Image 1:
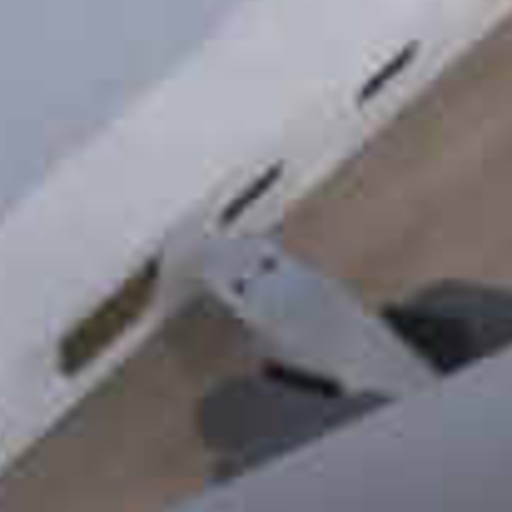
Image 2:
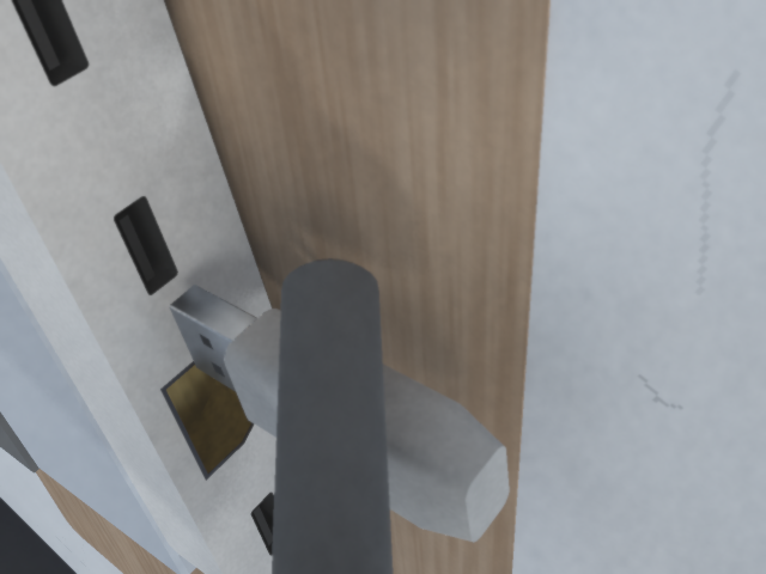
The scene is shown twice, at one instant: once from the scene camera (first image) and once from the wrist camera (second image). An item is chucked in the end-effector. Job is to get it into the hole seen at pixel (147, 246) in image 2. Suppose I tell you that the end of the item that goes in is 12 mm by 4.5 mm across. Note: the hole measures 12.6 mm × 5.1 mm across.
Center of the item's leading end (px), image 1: [223, 258]
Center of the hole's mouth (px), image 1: [251, 194]
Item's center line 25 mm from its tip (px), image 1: [357, 377]
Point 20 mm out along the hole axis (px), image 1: [364, 280]
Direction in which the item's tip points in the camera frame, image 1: [-0.65, -0.59, 0.49]
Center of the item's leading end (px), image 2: [195, 326]
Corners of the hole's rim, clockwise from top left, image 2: [111, 216], [145, 193], [179, 274], [149, 297]
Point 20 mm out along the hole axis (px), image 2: [258, 295]
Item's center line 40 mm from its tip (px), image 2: [449, 472]
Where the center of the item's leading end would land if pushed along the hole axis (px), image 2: [173, 315]
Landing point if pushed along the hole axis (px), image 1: [198, 239]

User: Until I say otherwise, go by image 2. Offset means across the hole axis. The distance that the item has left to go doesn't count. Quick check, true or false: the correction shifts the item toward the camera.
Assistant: True

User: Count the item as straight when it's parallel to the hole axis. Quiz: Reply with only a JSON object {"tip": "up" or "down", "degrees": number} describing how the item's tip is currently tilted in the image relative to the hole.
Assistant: {"tip": "up", "degrees": 3}

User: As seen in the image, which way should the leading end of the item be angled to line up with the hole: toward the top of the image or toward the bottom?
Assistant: bottom

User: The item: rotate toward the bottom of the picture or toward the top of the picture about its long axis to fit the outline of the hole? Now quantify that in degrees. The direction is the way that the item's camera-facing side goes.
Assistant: Up, 2°

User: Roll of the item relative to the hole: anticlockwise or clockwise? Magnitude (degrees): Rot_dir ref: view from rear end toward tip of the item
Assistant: Anticlockwise, 2°

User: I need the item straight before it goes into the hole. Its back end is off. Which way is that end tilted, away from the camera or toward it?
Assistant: Away from the camera.
